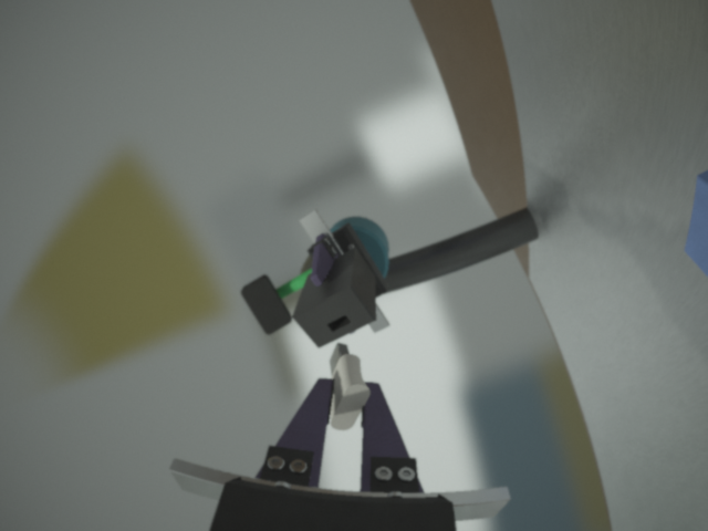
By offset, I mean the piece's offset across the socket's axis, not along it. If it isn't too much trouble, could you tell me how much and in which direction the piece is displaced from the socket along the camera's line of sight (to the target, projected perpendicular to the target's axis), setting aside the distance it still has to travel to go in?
1.8 mm toward the camera

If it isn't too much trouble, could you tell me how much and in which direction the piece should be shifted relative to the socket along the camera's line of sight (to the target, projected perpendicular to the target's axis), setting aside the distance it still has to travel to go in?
1.8 mm away from the camera

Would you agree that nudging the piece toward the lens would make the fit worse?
Yes

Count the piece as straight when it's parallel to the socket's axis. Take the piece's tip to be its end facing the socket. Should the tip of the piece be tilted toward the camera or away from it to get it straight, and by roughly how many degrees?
Toward the camera, 8°

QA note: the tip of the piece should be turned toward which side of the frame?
Right

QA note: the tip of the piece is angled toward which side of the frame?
Left

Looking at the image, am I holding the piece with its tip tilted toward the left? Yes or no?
Yes

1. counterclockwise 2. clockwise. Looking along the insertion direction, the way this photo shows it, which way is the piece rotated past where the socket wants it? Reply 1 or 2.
1

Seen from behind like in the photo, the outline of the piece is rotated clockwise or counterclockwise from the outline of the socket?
counterclockwise

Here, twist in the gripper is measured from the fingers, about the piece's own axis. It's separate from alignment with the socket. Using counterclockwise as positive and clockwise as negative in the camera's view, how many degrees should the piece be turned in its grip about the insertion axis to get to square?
+17°

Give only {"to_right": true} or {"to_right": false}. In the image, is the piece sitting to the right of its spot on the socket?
{"to_right": true}
